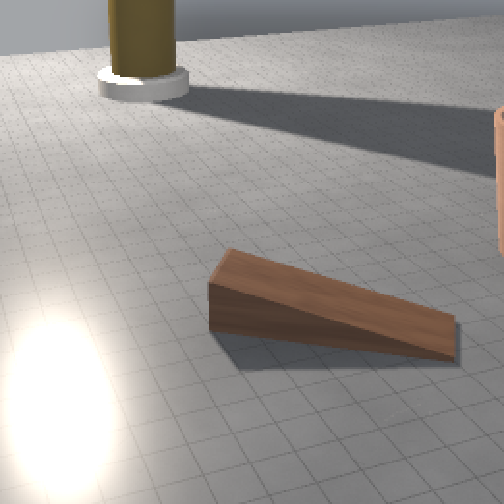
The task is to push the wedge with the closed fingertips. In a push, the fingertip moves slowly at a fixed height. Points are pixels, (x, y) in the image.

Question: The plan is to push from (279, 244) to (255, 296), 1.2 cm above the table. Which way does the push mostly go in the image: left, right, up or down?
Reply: down

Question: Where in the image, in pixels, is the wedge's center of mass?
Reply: (302, 305)

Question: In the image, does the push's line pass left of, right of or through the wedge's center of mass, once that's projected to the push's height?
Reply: Left of it

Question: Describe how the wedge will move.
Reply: It slides, and turns counterclockwise by about 20° (seen from above).
